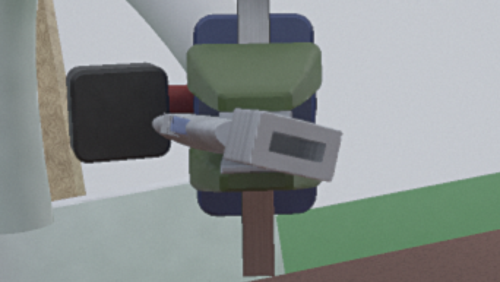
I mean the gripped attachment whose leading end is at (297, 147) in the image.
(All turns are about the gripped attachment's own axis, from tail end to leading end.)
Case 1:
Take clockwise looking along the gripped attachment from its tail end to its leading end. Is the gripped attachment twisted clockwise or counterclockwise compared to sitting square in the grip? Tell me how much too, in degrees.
16 degrees counterclockwise
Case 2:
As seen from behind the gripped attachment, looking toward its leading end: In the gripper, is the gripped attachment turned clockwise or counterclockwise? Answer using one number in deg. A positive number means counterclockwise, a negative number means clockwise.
16
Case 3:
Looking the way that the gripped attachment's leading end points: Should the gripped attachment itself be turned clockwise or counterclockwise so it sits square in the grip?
clockwise
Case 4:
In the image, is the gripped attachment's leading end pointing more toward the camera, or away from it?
toward
